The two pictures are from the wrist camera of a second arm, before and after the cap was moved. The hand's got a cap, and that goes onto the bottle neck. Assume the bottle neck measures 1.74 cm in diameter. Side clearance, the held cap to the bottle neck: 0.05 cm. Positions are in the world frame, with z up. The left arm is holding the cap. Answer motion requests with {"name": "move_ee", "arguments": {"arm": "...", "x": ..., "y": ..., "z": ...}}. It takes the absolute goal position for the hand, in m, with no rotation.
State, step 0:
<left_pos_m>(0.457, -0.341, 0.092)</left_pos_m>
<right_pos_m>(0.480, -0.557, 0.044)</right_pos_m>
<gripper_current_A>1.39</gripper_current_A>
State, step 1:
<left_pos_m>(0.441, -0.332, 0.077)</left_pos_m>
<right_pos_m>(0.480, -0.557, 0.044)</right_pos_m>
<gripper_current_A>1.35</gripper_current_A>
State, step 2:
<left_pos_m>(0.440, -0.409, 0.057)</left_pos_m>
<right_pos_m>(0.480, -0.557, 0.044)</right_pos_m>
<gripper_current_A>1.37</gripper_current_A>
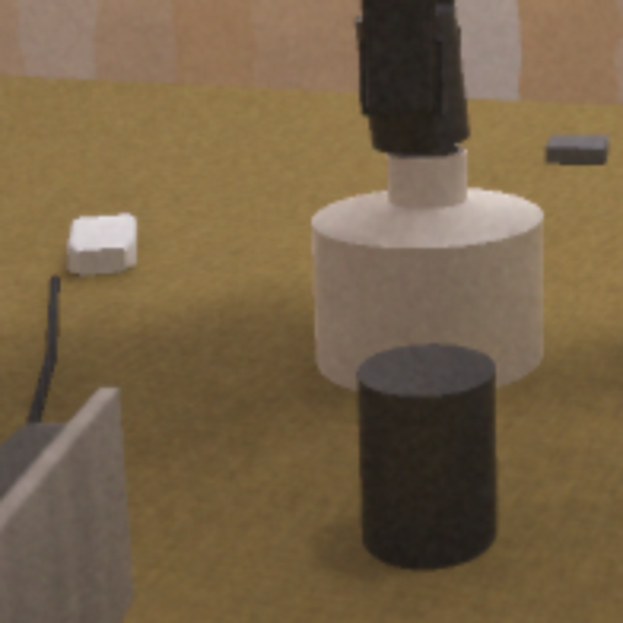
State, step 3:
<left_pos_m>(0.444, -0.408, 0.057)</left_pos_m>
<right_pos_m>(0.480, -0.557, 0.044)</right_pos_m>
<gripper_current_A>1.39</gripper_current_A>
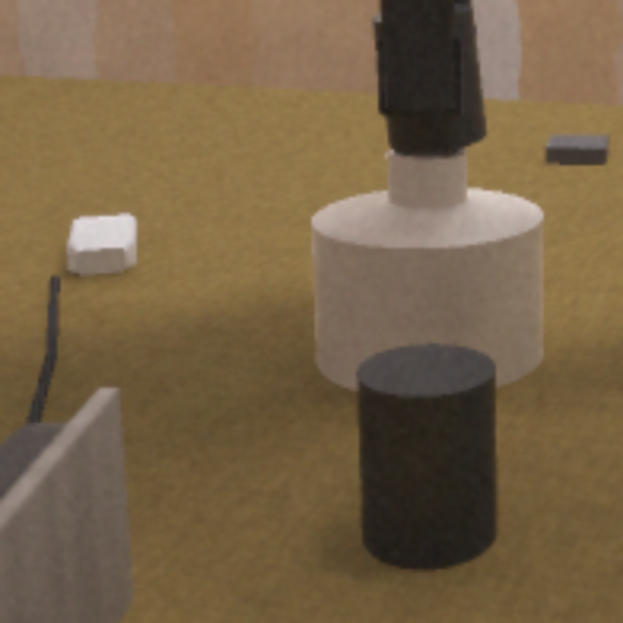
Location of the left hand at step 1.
(0.441, -0.332, 0.077)
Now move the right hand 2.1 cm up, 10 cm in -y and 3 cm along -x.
{"name": "move_ee", "arguments": {"arm": "right", "x": 0.450, "y": -0.657, "z": 0.065}}
